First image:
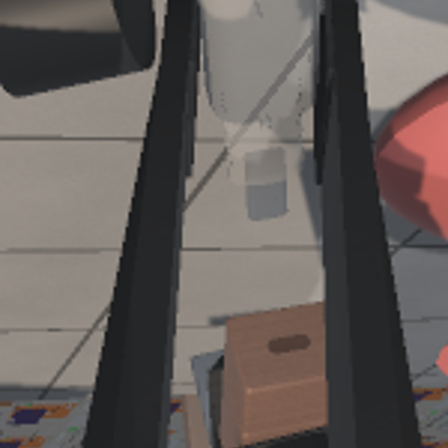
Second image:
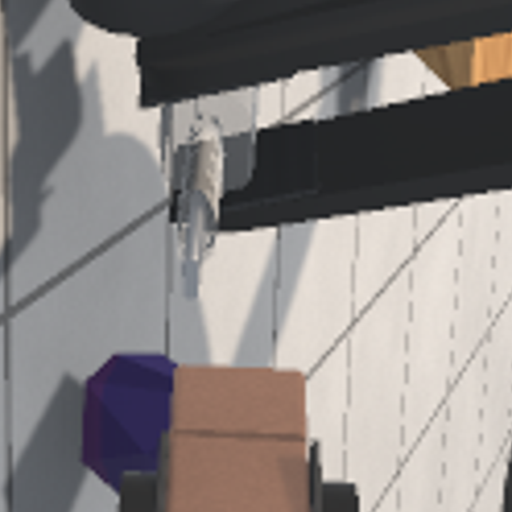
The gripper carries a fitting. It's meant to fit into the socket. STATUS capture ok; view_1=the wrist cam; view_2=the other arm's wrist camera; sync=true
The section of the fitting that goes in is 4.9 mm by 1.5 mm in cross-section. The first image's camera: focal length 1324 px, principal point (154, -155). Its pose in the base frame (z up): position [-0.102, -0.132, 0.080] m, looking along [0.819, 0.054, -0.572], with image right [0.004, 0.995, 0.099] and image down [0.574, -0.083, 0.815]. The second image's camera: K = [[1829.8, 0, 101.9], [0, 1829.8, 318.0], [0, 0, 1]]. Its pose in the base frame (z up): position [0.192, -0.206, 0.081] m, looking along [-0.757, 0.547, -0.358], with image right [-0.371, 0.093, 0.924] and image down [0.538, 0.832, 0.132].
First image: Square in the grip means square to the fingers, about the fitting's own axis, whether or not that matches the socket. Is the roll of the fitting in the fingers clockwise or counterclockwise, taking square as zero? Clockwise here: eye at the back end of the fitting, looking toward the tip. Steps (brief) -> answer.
Across its tip, its midline runs from (248, 217) to (287, 210)
Square in the fingers, that would run from (247, 213) to (287, 214)
So it's rolled about 13° counterclockwise
Answer: Counterclockwise
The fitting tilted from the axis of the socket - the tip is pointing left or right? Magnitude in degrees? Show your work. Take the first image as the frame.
Tip at (267, 214)
30 mm back along its center line: (259, 49)
If it were straight, that would be at (281, 37)
The difference has a component of 20.5 px left
At about 9.37 px/mm, that's 20.5 / 9.37 = 2.2 mm
Its back end leans asin(2.2 / 30) = 4° that way, so its tip points right
Answer: Right, 4°
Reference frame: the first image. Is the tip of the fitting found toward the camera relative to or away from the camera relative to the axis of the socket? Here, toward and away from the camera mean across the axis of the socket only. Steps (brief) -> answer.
The first image: tip at (267, 214), socket at (289, 343)
The second image: tip at (190, 279), socket at (235, 434)
Let g be the gap along the axis, d the offset away from the first image's camera, and s the offset to the right in the first image
s ≈ -4.1 mm
In the first image it looks 14.3 mm out along the axis: 0.54 g + 0.84 d + 0.02 s = 14.3
In the second image it looks 14.6 mm out along the axis: 0.58 g - 0.25 d - 0.78 s = 14.6
Solving: g = 21.2 mm, d = 3.5 mm
Answer: Away
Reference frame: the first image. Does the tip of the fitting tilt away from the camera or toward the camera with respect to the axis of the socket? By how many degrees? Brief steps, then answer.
Tip at (267, 214)
30 mm back along its center line: (259, 49)
If it were straight, that would be at (281, 37)
The difference has a component of 13.5 px toward the camera
At about 6.67 px/mm, that's 13.5 / 6.67 = 2.0 mm
Its back end leans asin(2.0 / 30) = 4° that way, so its tip points away from the camera
Answer: Away, 4°
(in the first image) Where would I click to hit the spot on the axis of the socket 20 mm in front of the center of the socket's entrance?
(299, 247)
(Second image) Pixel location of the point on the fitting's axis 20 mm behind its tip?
(203, 167)
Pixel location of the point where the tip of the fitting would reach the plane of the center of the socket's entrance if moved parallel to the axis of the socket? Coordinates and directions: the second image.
(183, 405)
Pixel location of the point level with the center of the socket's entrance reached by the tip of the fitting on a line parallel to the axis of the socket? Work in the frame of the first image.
(259, 316)
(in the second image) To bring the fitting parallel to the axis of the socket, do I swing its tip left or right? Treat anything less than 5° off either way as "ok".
ok
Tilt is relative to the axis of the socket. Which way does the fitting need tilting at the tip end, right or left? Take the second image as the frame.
Right
